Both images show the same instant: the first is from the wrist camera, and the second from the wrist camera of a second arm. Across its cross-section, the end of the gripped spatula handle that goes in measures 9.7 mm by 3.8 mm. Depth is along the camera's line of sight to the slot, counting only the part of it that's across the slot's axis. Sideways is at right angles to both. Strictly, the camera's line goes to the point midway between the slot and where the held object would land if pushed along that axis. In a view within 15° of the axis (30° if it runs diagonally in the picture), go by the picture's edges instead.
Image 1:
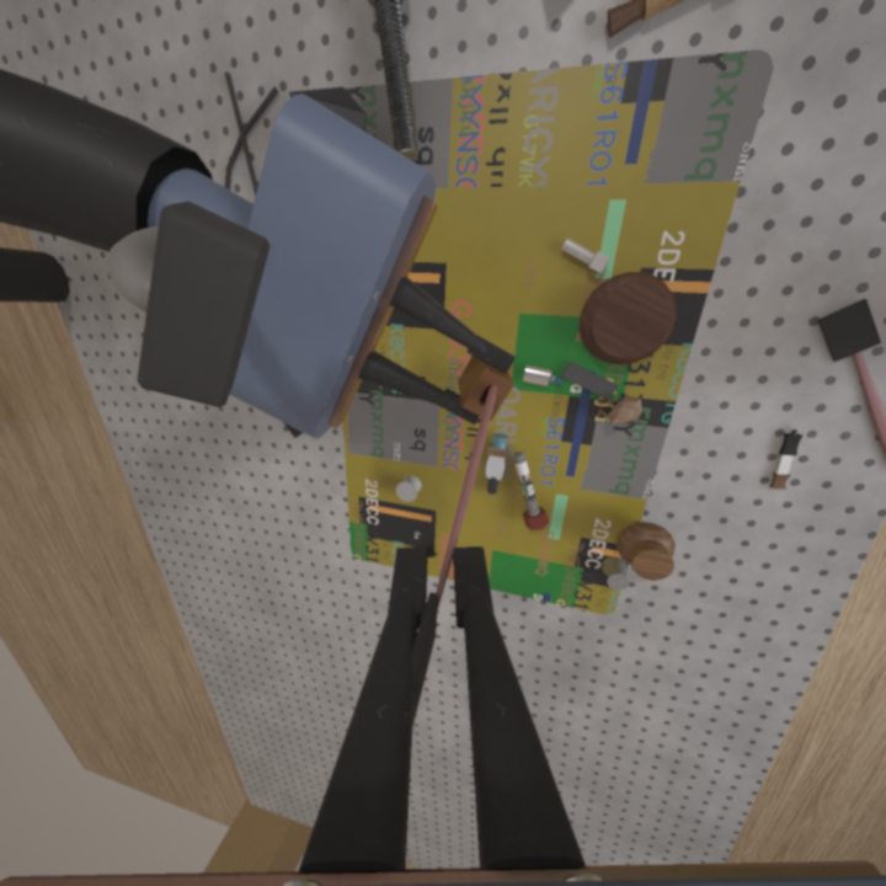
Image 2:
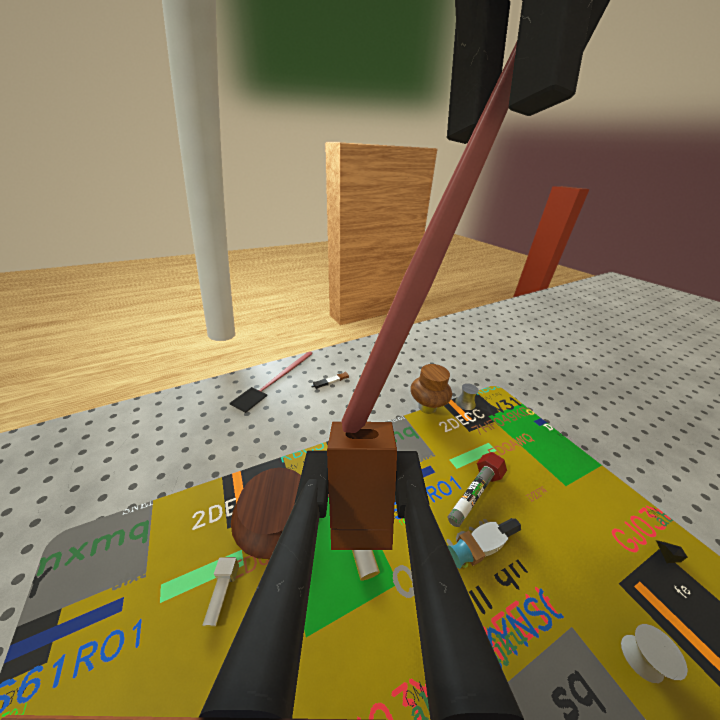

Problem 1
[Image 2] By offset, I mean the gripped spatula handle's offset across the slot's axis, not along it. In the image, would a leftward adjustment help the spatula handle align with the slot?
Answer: No

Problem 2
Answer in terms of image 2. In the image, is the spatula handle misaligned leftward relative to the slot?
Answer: Yes

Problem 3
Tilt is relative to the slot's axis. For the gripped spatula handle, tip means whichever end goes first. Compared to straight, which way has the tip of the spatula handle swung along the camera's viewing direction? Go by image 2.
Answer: Away from the camera

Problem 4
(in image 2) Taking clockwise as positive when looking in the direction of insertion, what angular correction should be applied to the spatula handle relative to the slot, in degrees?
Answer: 24°

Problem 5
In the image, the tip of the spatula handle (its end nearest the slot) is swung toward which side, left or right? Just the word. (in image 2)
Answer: left

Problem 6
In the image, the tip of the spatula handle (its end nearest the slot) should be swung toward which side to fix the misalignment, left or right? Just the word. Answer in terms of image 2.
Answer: right

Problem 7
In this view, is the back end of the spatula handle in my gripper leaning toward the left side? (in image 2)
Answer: No
